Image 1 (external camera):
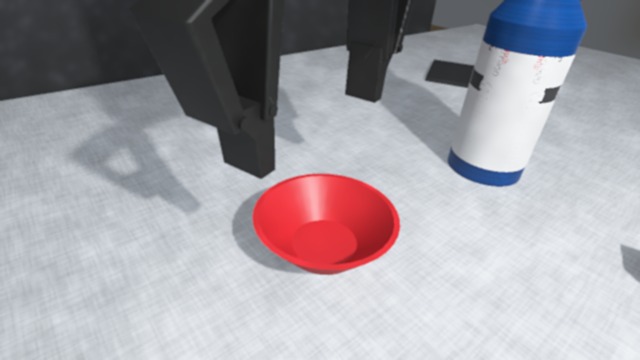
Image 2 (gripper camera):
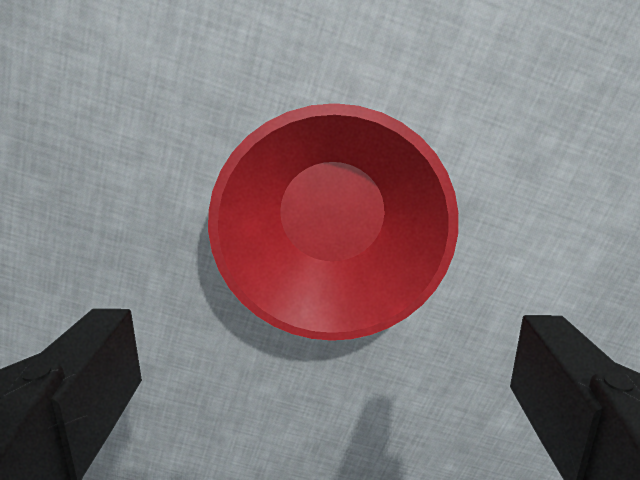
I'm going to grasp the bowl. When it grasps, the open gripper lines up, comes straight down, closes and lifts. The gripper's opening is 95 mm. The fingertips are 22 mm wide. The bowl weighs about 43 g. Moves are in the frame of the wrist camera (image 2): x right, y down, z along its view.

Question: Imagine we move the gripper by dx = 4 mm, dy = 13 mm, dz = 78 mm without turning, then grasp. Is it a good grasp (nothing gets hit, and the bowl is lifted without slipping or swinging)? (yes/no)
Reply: no
